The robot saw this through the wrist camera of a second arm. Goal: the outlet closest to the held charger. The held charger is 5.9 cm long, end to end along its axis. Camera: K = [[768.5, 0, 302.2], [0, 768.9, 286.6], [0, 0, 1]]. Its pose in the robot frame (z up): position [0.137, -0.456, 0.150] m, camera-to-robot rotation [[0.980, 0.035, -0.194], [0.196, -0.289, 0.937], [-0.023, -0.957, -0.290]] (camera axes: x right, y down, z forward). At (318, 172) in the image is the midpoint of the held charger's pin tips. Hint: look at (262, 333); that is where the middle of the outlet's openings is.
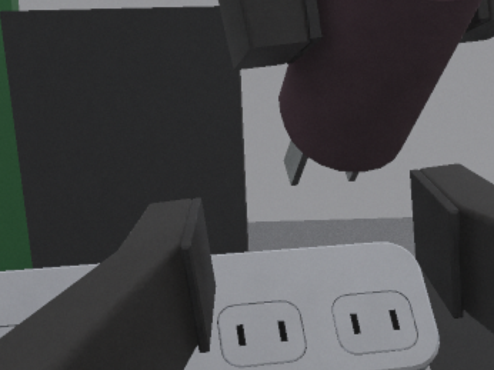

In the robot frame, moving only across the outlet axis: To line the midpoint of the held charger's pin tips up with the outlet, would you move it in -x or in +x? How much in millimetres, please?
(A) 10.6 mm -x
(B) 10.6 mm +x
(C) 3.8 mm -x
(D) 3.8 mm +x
C
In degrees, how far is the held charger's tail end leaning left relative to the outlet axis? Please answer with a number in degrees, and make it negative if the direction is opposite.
-5
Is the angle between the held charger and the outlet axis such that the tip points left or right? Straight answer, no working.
Left
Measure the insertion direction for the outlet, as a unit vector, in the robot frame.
[-0.29, 0.65, -0.70]
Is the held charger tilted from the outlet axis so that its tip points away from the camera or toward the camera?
Toward
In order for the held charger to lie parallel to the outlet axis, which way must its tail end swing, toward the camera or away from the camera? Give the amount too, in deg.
Toward, 2°
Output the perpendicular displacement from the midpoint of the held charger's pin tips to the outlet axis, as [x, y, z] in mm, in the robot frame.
[-3.8, -0.8, 0.8]
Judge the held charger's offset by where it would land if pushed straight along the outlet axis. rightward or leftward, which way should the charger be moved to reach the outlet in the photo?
leftward
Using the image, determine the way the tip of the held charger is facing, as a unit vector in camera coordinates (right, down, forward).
[-0.23, 0.48, 0.85]
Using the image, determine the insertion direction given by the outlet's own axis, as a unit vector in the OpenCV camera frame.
[-0.14, 0.47, 0.87]
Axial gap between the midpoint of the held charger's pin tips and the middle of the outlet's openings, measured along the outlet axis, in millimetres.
82.0 mm
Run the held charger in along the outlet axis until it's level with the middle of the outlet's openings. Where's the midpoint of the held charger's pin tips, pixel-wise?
(275, 335)
